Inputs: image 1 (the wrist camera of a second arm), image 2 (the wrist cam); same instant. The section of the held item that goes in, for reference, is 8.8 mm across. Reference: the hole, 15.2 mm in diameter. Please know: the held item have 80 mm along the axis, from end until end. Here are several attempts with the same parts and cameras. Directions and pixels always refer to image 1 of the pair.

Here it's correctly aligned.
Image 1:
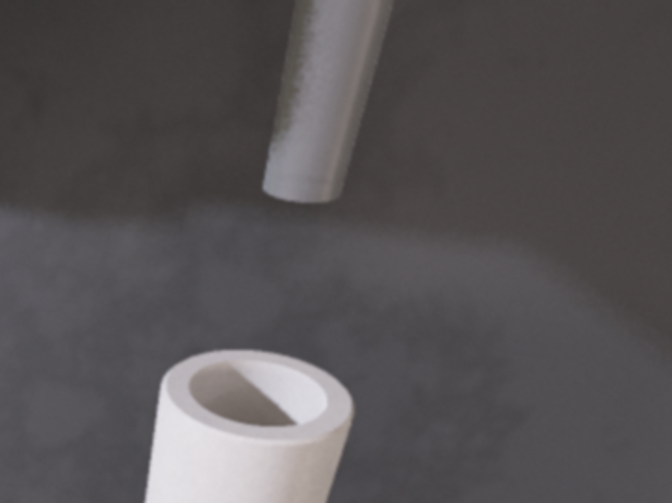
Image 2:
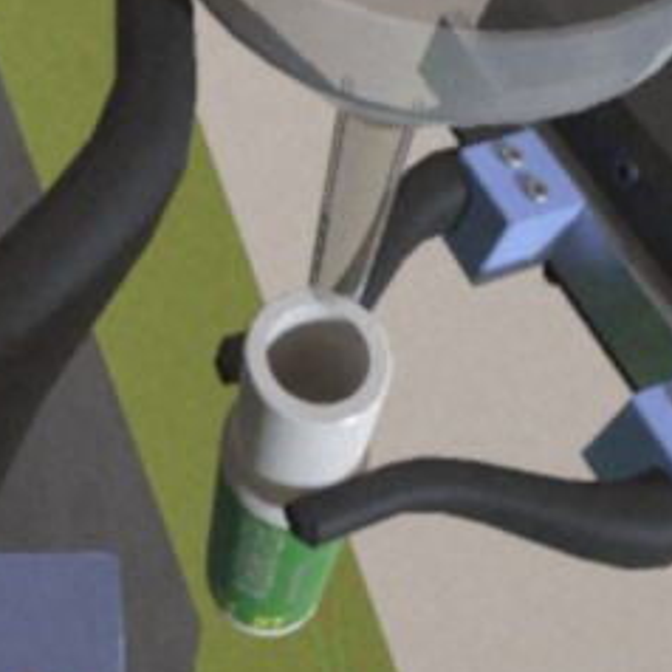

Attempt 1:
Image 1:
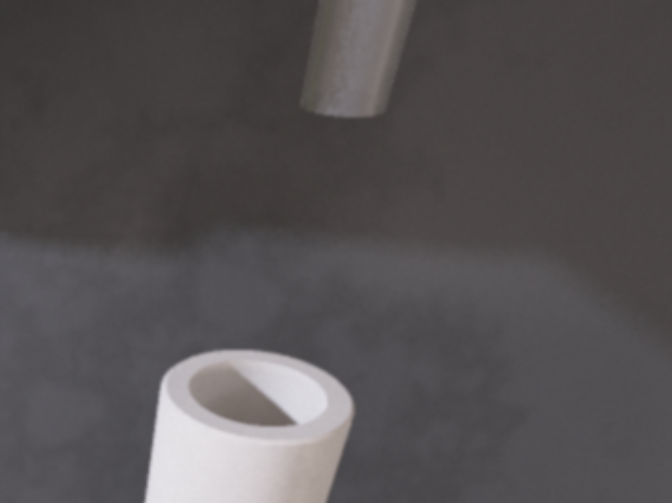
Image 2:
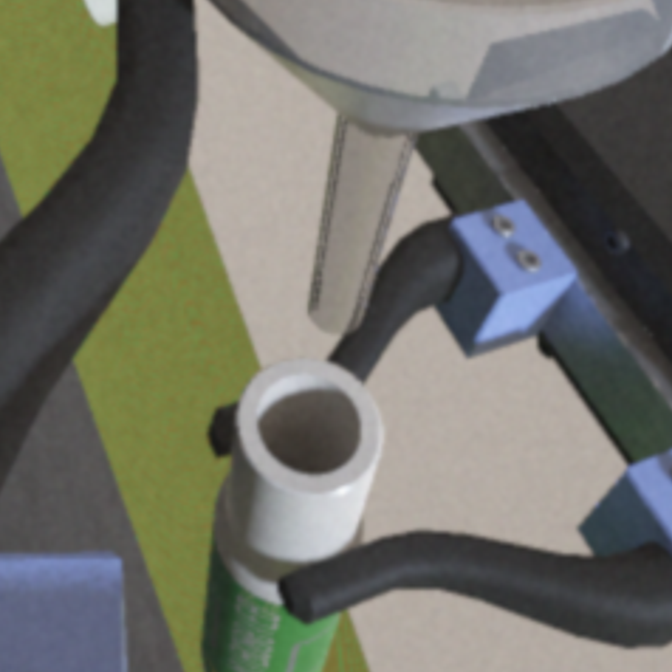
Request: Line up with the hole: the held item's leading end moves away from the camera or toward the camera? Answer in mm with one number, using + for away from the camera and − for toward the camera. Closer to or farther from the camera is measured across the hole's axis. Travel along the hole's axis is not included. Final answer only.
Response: 1
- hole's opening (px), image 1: (256, 391)
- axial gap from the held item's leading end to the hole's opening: 28 mm
